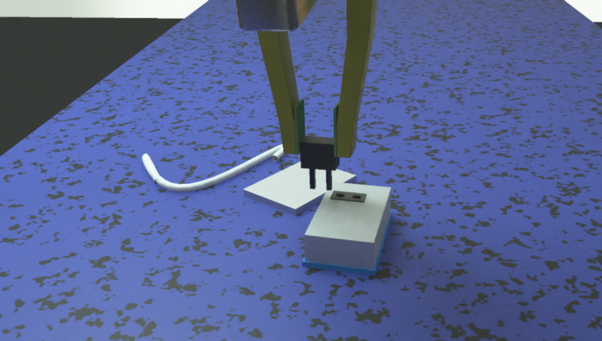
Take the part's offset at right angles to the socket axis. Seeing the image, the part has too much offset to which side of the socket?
The left
